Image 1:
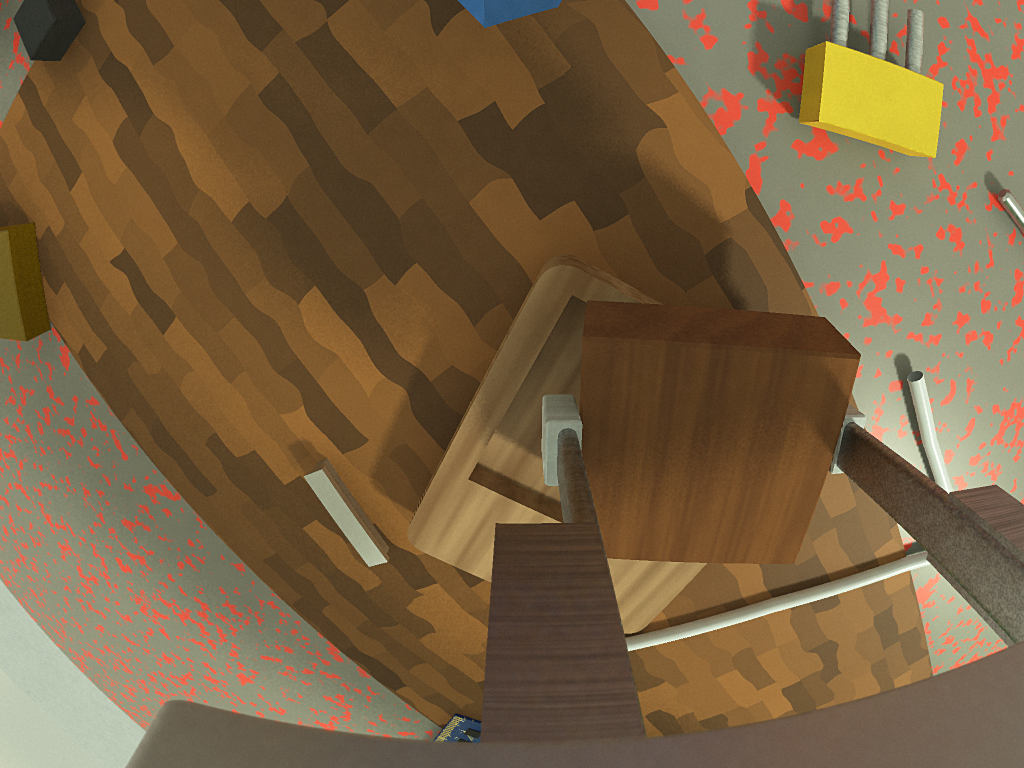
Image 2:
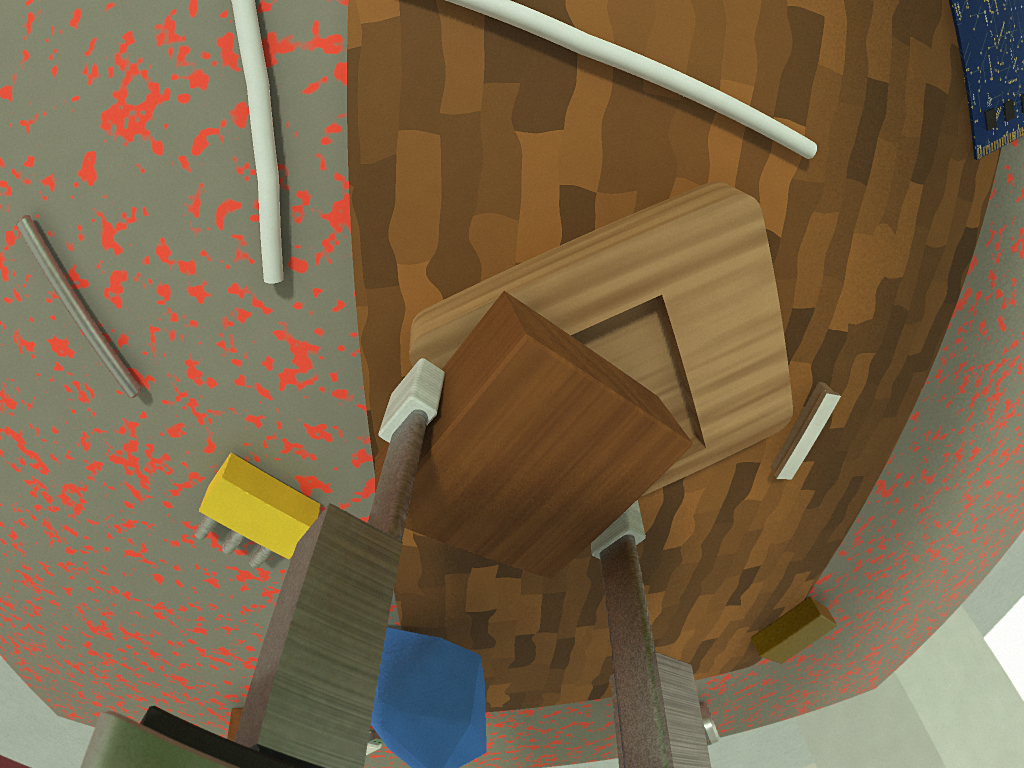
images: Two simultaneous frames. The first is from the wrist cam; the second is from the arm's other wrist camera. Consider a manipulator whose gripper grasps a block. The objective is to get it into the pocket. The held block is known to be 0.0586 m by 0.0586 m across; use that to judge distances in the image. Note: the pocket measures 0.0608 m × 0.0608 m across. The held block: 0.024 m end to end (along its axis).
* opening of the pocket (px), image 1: x=616, y=445
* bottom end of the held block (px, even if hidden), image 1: x=695, y=415
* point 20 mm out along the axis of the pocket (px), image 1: x=620, y=487
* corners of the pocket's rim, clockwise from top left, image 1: x=572, y=294, x=768, y=405, x=646, y=559, x=468, y=479
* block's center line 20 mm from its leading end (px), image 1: x=706, y=459
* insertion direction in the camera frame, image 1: [0.10, -0.39, 0.91]
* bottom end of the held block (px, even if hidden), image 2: x=520, y=425
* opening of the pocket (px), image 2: x=594, y=422
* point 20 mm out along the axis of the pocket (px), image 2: x=613, y=466
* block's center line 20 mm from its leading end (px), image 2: x=537, y=472
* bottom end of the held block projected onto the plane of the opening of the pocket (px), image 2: x=518, y=418
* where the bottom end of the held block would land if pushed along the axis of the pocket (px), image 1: x=693, y=409
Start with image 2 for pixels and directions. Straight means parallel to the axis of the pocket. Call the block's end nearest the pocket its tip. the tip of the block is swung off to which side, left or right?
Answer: left
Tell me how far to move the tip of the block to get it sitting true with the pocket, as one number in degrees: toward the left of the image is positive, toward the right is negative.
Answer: -4°
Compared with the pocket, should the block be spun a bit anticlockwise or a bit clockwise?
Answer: clockwise
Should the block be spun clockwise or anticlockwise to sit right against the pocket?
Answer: clockwise
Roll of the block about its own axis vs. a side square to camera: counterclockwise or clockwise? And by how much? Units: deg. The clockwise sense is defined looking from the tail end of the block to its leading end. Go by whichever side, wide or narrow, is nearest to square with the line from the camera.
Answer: counterclockwise, 35°
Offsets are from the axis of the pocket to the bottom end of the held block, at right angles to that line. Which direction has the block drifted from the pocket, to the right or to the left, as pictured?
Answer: It has drifted to the left.
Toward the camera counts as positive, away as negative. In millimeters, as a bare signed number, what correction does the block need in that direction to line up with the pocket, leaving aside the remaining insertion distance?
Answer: -10.0
